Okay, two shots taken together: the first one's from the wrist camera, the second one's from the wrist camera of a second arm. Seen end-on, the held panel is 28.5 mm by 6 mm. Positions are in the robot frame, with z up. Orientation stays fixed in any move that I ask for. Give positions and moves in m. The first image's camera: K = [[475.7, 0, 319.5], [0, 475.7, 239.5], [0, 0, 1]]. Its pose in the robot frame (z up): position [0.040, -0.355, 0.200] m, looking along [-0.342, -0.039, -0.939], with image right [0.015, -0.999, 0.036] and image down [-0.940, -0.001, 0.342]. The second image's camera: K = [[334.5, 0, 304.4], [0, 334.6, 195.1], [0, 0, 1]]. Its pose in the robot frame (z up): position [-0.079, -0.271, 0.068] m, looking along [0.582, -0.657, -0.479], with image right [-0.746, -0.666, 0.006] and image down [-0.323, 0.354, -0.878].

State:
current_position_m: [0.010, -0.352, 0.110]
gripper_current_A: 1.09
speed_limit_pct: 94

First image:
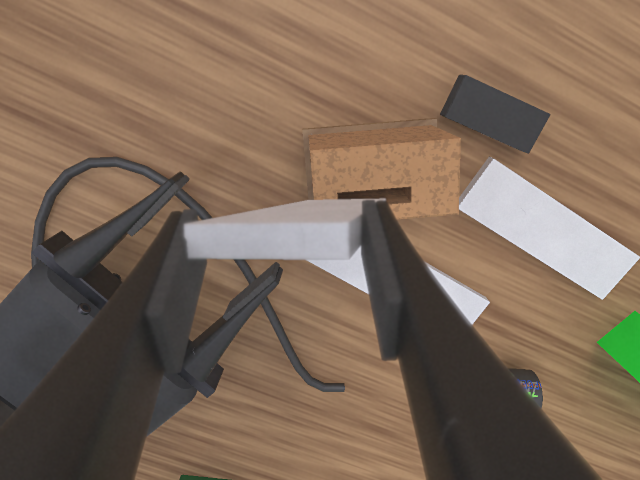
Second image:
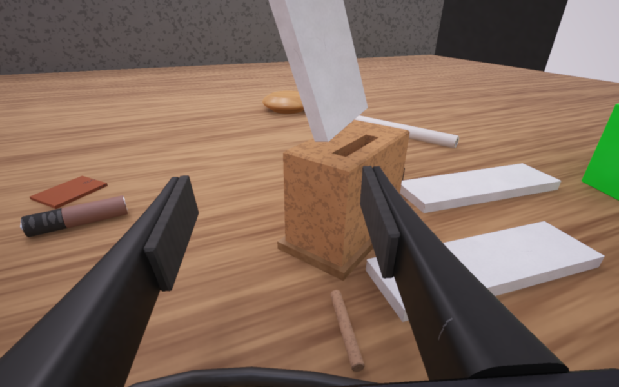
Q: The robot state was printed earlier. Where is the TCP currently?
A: [0.010, -0.352, 0.110]
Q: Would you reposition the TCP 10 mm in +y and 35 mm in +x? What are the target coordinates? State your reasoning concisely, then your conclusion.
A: Now at [0.010, -0.352, 0.110]
Move by [0.035, 0.010, 0.000]
x: 0.010 + 0.035 = 0.045
y: -0.352 + 0.010 = -0.342
z: 0.110 + 0.000 = 0.110
Answer: [0.045, -0.342, 0.110]
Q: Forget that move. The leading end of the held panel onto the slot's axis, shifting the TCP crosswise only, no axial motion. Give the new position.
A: [0.011, -0.364, 0.110]
